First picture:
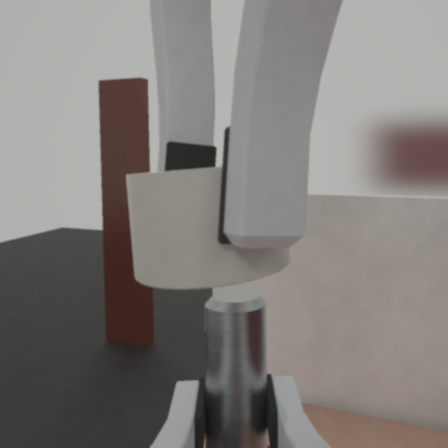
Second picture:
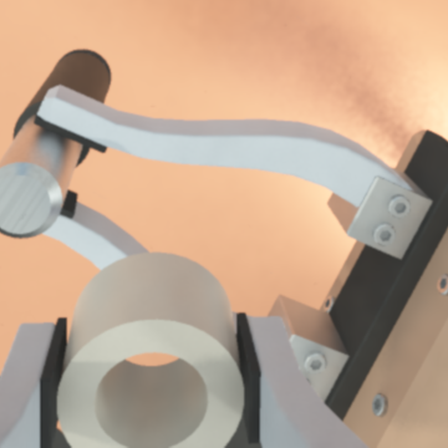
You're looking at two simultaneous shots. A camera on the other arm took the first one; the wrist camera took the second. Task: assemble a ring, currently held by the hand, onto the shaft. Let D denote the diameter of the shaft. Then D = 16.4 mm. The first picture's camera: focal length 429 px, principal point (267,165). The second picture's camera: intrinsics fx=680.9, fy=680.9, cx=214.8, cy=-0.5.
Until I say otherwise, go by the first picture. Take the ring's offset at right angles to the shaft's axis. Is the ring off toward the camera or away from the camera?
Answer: toward the camera
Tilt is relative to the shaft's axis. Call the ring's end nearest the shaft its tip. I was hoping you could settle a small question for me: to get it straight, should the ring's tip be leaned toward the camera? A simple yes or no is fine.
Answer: Yes
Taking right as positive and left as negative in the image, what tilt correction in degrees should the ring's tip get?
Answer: -4°
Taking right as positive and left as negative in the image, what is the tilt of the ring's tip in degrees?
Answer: 4°
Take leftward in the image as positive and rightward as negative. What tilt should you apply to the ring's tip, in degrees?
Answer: 4°
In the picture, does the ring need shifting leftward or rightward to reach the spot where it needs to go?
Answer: It needs shifting rightward.
